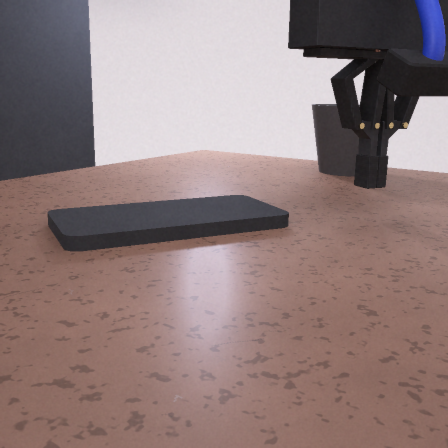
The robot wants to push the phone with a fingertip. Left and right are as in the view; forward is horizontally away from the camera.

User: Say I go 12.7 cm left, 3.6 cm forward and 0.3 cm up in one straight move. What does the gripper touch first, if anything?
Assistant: Nothing
